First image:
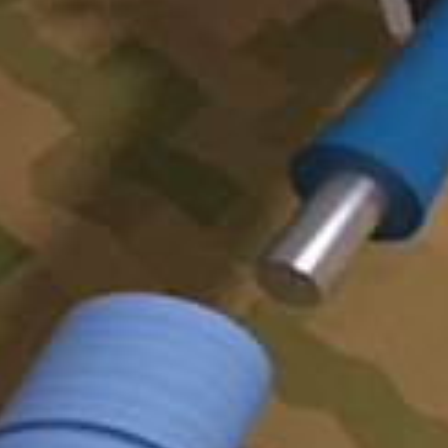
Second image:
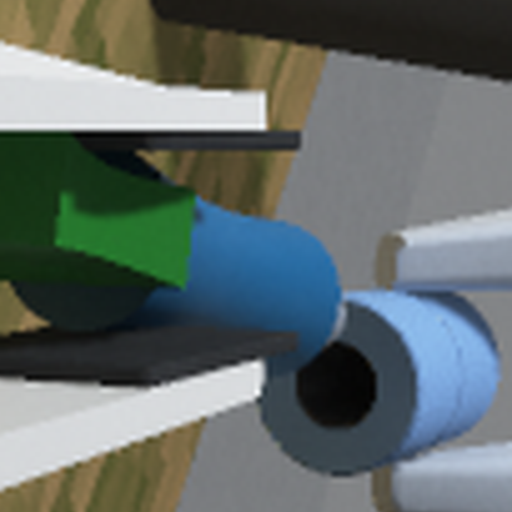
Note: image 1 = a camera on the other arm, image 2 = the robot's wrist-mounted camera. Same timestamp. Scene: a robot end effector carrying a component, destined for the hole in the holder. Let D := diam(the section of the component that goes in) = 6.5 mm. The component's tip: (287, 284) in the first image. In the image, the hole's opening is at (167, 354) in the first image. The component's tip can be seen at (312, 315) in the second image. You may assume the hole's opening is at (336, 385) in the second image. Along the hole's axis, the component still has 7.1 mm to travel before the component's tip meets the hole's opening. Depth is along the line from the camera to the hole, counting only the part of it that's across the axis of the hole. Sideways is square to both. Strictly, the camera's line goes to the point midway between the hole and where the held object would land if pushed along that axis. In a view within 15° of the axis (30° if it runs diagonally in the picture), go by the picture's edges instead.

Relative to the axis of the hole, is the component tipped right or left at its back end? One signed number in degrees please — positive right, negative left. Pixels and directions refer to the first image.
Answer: +9

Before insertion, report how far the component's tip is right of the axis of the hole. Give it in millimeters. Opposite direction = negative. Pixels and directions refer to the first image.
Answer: +6

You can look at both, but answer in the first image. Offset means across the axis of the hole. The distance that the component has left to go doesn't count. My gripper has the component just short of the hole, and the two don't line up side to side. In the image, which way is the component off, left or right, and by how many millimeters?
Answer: Right, 6 mm
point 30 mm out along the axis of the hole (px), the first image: (312, 103)
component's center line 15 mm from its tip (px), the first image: (380, 162)
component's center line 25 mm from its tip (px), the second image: (196, 273)
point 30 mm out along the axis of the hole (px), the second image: (198, 420)
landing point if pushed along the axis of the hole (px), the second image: (340, 310)
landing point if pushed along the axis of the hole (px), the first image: (251, 352)

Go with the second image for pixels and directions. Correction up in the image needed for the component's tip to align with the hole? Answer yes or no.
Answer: no
